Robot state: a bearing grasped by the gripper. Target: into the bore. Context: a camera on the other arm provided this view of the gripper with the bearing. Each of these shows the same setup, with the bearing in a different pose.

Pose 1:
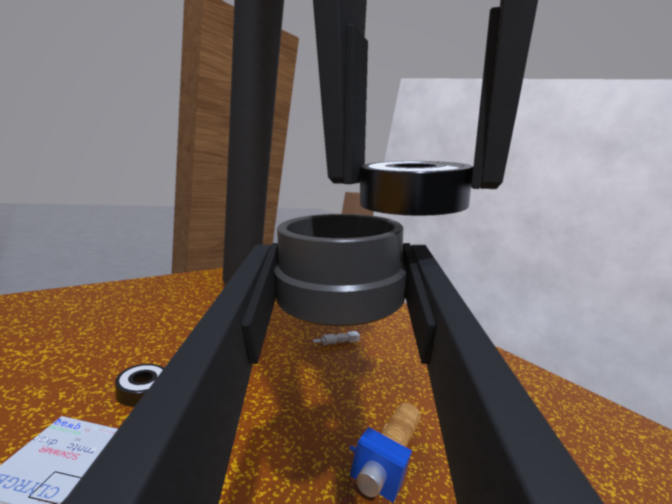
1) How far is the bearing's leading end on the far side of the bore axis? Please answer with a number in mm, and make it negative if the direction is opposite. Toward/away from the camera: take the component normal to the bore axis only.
+3.0

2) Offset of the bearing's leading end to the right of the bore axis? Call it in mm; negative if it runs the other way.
+21.8

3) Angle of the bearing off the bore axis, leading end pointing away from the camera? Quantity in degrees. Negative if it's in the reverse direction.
+2.7
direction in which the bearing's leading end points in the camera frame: [0.02, 0.94, 0.34]

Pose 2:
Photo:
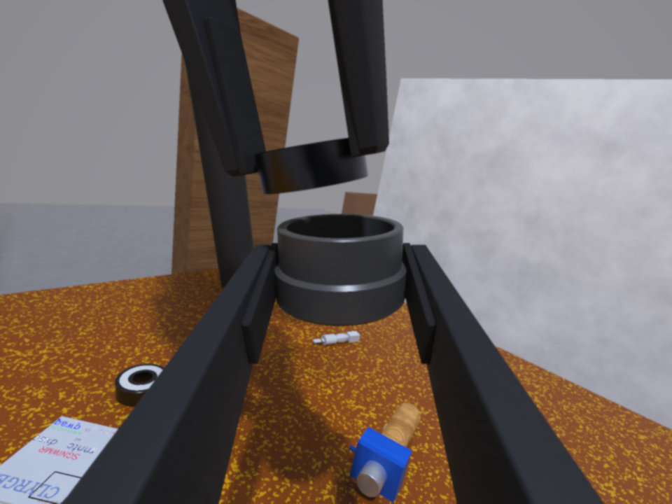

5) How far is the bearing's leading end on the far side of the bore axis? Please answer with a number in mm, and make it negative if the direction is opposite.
+3.4

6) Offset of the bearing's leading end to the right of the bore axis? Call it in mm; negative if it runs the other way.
-7.3

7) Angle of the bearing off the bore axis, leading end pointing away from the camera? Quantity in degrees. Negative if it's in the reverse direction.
-1.3
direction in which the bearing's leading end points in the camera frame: [0.16, 0.95, 0.28]

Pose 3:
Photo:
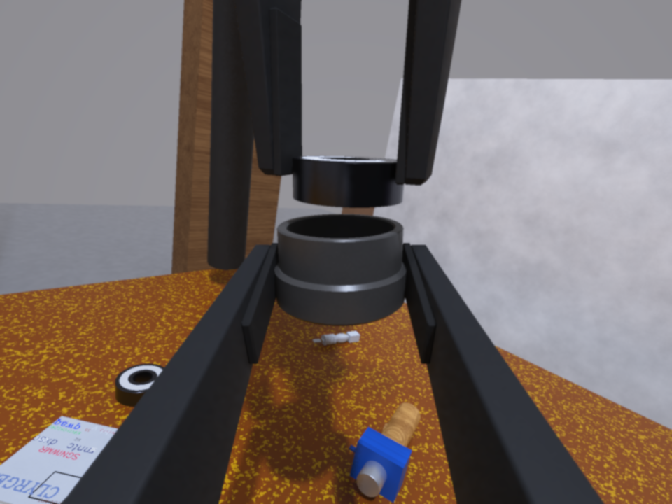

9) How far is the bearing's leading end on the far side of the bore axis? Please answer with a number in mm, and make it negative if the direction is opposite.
-0.7

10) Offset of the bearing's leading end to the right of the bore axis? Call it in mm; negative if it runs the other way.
+2.2

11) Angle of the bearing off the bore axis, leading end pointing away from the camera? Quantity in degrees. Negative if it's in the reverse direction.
+0.9
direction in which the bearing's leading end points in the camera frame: [-0.03, 0.95, 0.31]
